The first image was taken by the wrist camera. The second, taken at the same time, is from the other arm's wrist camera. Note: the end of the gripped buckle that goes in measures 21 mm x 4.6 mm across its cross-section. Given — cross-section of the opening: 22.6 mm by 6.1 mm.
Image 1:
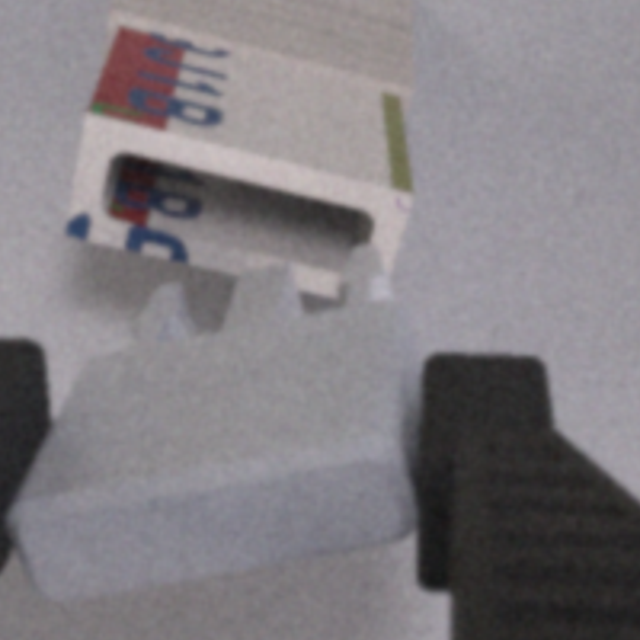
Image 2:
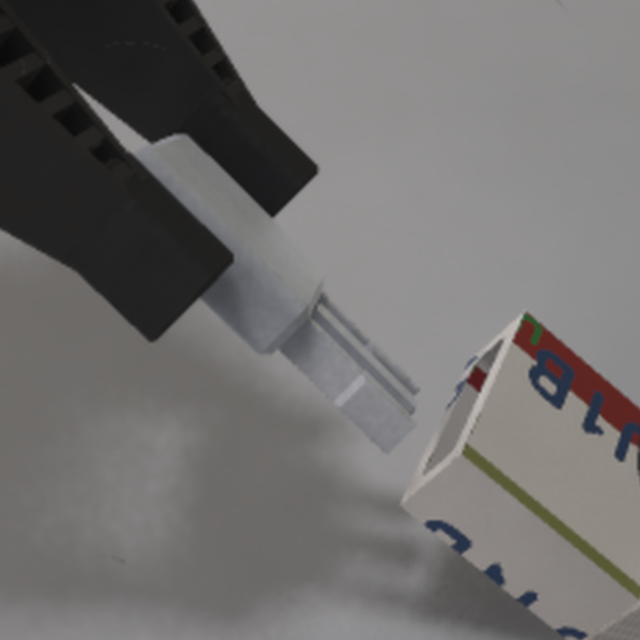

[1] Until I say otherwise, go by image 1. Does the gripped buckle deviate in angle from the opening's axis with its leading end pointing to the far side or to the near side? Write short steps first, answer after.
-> Leading end at (272, 289)
30 mm back along its center line: (229, 455)
If it were straight, that would be at (262, 481)
The difference has a component of 21.9 px to the near side
At about 12.72 px/mm, that's 21.9 / 12.72 = 1.7 mm
Its back end leans asin(1.7 / 30) = 3° that way, so its leading end points to the far side
Final answer: Far side
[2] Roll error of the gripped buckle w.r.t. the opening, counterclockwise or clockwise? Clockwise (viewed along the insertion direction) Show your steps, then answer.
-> Across its leading end, its midline runs from (164, 311) to (383, 267)
Matched to the opening, that would run from (161, 259) to (382, 319)
So it's rolled about 28° counterclockwise
Final answer: Counterclockwise
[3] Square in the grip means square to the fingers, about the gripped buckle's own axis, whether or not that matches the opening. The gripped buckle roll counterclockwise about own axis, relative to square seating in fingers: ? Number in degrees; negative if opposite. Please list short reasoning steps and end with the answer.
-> Across its leading end, its midline runs from (164, 311) to (383, 267)
Square in the fingers, that would run from (159, 285) to (386, 293)
So it's rolled about 14° counterclockwise
Final answer: 14
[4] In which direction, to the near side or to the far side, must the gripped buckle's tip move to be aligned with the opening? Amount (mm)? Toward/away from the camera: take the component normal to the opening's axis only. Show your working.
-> Image 1: leading end at (272, 289), opening at (239, 214)
Image 2: leading end at (404, 419), opening at (464, 404)
Let g be the gap along the axis, d the offset away from image 1's camera, and s the offset to the right in image 1
s ≈ 3.2 mm
In image 1 it looks 5.8 mm out along the axis: 0.39 g + 0.92 d - 0.03 s = 5.8
In image 2 it looks 4.1 mm out along the axis: 0.98 g + 0.1 d - 0.18 s = 4.1
Solving: g = 4.3 mm, d = 4.6 mm
Final answer: 4.6 mm to the near side
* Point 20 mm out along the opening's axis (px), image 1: (228, 320)
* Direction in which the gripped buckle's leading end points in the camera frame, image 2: [0.70, 0.69, 0.18]
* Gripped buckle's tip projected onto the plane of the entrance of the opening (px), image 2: (433, 443)
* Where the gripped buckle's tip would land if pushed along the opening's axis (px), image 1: (274, 268)
